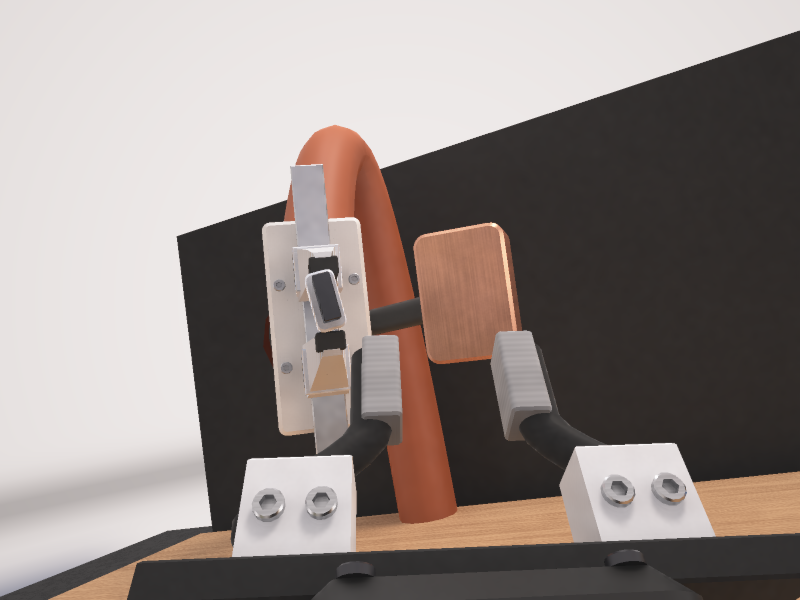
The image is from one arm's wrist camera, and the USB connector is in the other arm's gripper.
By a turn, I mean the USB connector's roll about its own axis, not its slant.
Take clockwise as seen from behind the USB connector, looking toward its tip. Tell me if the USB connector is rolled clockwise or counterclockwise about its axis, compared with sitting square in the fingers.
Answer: clockwise
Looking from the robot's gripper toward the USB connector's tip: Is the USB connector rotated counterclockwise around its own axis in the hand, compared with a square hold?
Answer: no
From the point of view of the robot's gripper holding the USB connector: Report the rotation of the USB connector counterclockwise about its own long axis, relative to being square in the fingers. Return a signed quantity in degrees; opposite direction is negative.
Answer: -10
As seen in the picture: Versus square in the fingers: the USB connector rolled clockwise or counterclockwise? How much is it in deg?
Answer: 10° counterclockwise
